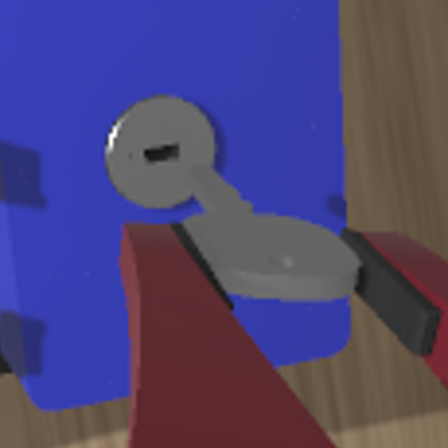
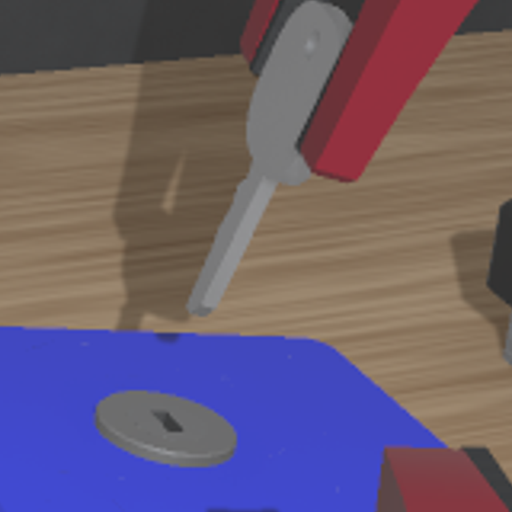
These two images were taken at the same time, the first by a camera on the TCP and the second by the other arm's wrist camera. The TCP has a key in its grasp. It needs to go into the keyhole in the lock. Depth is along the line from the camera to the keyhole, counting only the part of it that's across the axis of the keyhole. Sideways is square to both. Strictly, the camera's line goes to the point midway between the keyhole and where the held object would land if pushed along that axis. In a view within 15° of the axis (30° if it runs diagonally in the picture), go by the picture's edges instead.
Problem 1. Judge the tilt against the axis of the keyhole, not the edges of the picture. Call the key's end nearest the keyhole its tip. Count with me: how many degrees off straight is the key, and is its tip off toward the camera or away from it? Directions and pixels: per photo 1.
5 degrees, away from the camera.

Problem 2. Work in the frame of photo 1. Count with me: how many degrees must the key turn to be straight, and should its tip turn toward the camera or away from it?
5 degrees, toward the camera.

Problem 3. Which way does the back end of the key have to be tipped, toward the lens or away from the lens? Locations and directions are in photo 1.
Away from the lens

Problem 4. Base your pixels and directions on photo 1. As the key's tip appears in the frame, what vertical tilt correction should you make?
Tip tilted down

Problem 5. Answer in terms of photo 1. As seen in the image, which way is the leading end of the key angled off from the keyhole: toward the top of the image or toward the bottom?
top
